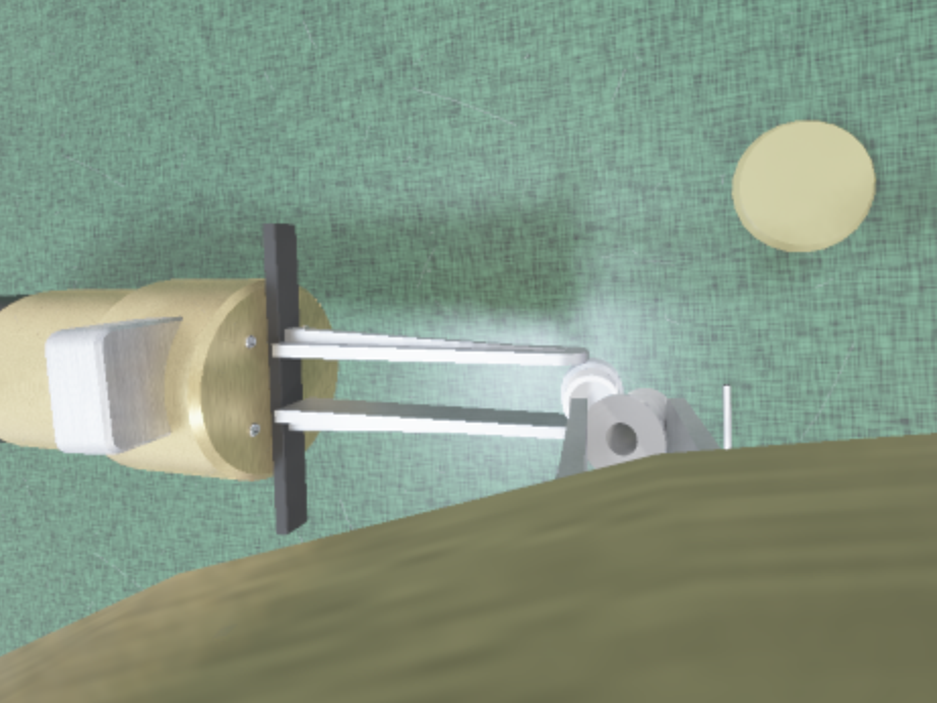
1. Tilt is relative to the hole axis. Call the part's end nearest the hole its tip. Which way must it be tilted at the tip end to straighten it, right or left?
left
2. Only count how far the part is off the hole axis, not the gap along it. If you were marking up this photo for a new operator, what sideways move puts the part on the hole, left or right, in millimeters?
Left, 14.4 mm
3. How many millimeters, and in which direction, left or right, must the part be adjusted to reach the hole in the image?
14.4 mm, left
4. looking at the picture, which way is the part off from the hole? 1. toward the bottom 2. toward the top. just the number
2
